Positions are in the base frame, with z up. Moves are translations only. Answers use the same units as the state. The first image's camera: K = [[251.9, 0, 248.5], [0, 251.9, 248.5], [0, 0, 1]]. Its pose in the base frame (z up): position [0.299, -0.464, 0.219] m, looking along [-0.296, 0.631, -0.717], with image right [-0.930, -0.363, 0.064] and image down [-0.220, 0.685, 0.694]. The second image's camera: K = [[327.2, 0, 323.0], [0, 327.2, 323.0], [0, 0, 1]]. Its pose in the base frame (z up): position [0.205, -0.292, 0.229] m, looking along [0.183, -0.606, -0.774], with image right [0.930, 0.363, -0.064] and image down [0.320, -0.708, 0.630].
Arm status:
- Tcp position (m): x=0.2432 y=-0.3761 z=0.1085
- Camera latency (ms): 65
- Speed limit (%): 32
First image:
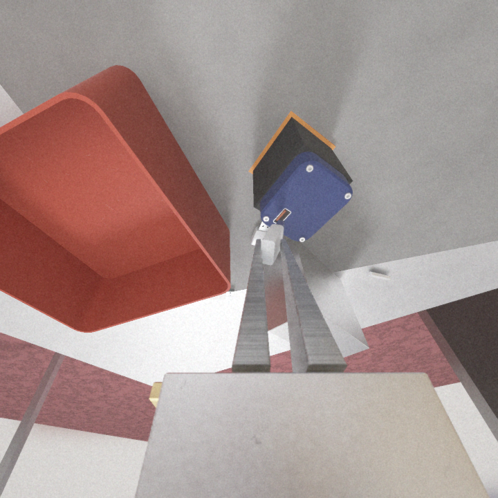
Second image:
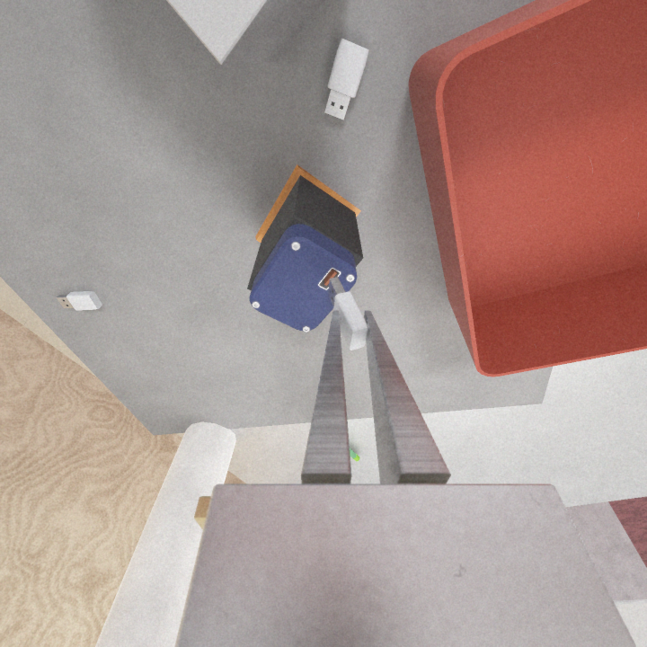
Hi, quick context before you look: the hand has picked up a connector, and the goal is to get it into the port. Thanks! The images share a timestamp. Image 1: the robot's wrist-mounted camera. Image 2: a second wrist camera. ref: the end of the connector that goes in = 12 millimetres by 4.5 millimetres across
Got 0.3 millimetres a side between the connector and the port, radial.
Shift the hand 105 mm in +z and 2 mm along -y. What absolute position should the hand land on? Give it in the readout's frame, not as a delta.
x=0.2432 y=-0.3781 z=0.2135
